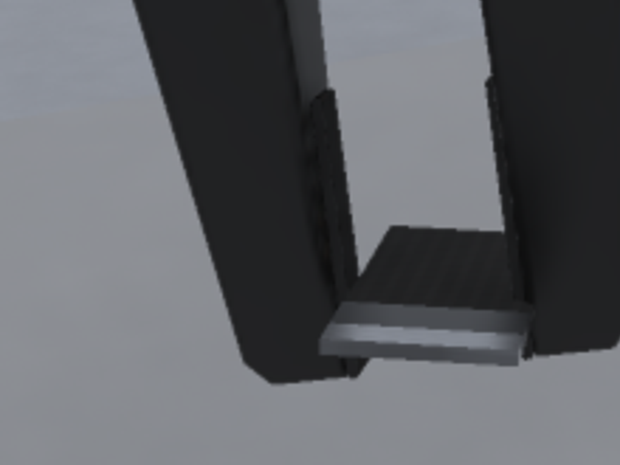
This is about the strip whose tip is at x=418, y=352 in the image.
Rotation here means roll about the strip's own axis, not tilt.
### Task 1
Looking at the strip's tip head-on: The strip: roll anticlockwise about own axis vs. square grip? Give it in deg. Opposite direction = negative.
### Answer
-10
